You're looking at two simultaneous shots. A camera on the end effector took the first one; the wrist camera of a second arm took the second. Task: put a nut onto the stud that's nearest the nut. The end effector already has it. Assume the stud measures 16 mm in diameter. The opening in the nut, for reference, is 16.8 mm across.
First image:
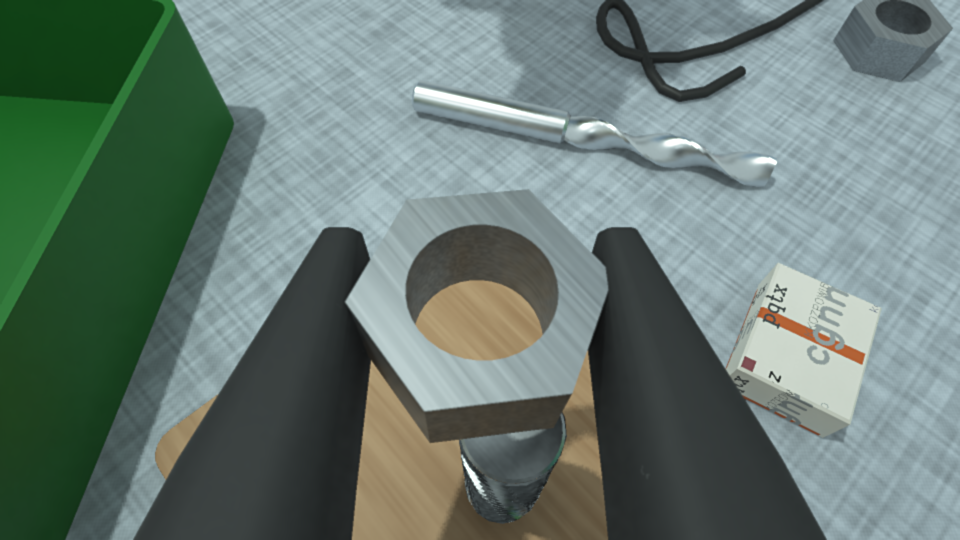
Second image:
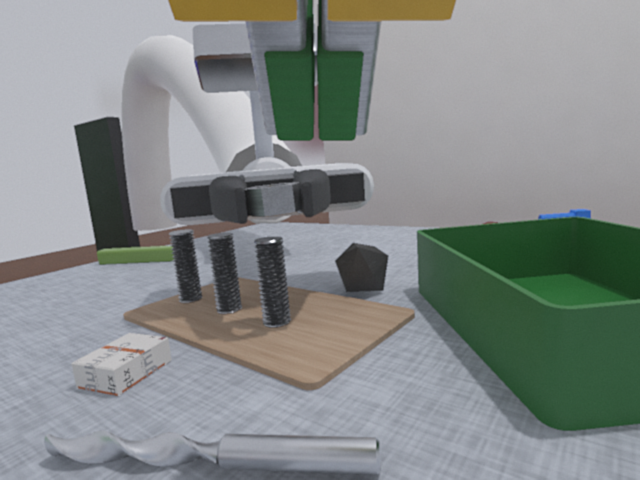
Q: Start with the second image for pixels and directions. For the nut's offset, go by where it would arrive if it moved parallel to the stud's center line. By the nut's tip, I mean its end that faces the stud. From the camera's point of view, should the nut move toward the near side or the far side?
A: Toward the far side.

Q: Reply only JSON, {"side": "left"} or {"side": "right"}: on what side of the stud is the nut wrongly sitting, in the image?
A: {"side": "right"}

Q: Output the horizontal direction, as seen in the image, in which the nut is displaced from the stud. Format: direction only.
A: right

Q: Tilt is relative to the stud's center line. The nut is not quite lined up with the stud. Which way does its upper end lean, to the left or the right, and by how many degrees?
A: To the left, 1.9°

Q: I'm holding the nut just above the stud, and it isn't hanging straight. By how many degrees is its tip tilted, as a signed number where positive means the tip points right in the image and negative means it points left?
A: 1.9°
